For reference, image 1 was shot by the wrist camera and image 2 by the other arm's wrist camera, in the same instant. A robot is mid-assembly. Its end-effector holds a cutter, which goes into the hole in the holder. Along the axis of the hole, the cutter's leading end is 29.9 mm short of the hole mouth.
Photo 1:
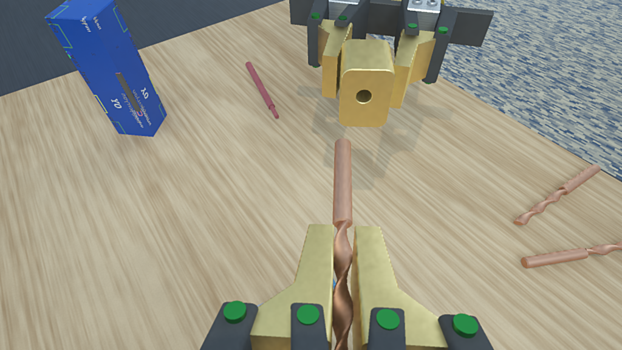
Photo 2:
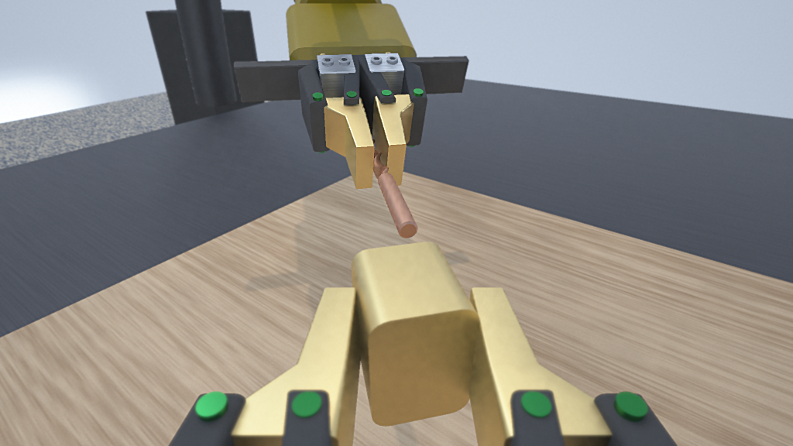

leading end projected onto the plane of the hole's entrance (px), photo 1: [342, 98]
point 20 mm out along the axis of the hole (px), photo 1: [365, 125]
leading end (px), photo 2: [408, 230]
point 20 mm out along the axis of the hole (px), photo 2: [385, 247]
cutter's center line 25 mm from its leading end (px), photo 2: [392, 196]
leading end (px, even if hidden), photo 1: [342, 143]
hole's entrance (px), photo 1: [363, 96]
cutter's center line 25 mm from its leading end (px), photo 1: [342, 190]
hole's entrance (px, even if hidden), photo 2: [400, 288]
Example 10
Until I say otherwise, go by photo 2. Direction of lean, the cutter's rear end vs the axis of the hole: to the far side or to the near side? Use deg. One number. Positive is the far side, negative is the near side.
-1
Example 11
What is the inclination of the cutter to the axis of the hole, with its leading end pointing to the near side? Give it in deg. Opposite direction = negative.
-1
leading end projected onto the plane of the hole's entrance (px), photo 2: [435, 286]
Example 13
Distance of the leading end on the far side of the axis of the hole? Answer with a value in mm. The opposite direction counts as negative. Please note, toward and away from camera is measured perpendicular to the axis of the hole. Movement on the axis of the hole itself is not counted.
4.2
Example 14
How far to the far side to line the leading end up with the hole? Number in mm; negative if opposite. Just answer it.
-4.2
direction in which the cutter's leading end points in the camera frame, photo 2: [0.21, 0.51, -0.83]
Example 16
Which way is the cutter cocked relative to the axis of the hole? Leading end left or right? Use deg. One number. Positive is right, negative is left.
-1
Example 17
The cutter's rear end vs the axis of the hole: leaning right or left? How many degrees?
1° right
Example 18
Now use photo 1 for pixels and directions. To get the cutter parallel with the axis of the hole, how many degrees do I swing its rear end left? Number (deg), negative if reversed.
0
